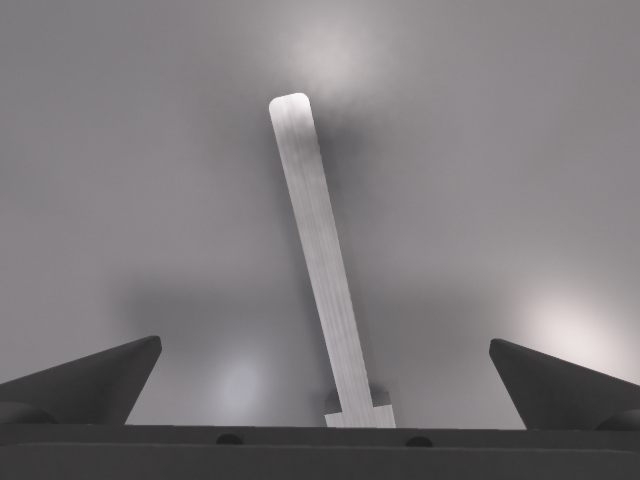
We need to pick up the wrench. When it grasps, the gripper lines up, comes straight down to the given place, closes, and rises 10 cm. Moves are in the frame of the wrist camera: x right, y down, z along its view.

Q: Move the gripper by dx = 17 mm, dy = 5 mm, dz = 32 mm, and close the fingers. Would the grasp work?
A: No.
